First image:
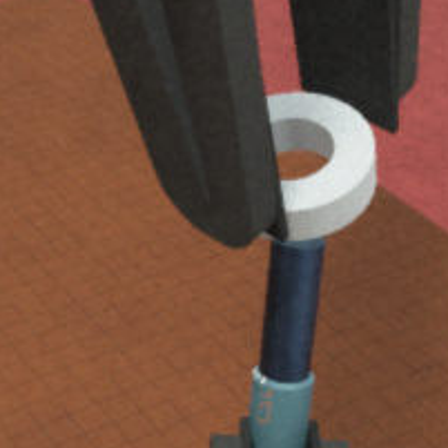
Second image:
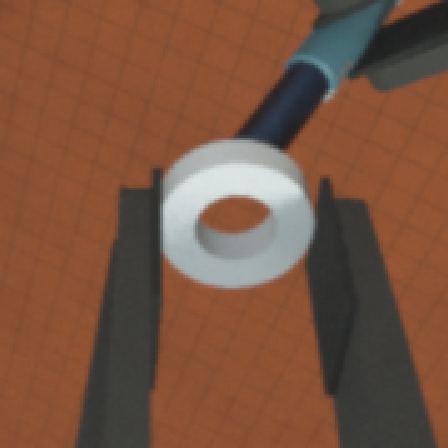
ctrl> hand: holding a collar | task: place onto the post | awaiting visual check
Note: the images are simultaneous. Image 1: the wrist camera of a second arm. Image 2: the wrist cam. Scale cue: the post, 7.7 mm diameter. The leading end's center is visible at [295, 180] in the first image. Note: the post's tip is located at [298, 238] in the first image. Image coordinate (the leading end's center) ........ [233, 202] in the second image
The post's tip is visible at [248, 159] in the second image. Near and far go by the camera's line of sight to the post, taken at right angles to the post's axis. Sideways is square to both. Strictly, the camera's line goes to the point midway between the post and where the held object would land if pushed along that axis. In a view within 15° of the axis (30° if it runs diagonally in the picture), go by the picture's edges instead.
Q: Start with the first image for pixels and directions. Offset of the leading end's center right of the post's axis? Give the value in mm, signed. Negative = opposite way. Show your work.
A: Leading end at [295, 180], post at [298, 238]
Gap along the axis ≈ 8.9 mm
Pushed straight on, it lands at [289, 242]
Its miss has a component of 9.0 px left
Scale that way ≈ 7.25 px/mm
Offset = 9.0 / 7.25 = 1.2 mm
So: -1.2

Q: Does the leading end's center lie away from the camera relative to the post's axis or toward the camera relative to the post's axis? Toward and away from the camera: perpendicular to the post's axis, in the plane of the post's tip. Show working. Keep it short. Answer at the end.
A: The first image: leading end at [295, 180], post at [298, 238]
The second image: leading end at [233, 202], post at [248, 159]
Let g be the gap along the axis, d the offset away from the first image's camera, and s the offset to the right in the first image
s ≈ -1.2 mm
In the first image it looks 7.8 mm out along the axis: 0.94 g + 0.34 d = 7.8
In the second image it looks 2.0 mm across the axis (right is positive): -0.51 d - 0.86 s = 2.0
Solving: g = 9.0 mm, d = -1.9 mm
So: Toward

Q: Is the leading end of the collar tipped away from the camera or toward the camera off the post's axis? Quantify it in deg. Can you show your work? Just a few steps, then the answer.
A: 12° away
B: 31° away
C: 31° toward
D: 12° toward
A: If it were straight, the collar would be seen about 74° from end-on
It's seen about 43° from end-on
Its tail end leans 74 - 43 = 31° toward the camera, so its leading end points away from the camera
So: B

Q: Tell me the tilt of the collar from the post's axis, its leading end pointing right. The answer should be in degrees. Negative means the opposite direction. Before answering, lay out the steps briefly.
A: Leading end at [295, 180]
10 mm back along its center line: [287, 127]
If it were straight, that would be at [302, 108]
The difference has a component of 12.5 px left
At about 7.81 px/mm, that's 12.5 / 7.81 = 1.6 mm
Its tail end leans asin(1.6 / 10) = 9° that way, so its leading end points right
So: 9
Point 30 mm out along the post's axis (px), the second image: [143, 295]
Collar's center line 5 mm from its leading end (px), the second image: [235, 223]
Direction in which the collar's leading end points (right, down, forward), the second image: [0.02, -0.60, 0.80]
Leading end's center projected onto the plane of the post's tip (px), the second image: [262, 164]

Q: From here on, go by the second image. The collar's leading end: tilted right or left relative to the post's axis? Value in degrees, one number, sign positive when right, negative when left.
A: -24

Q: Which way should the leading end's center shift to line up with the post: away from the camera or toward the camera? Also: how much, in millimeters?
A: Away, 1.0 mm

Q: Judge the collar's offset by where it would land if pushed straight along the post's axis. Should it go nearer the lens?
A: No
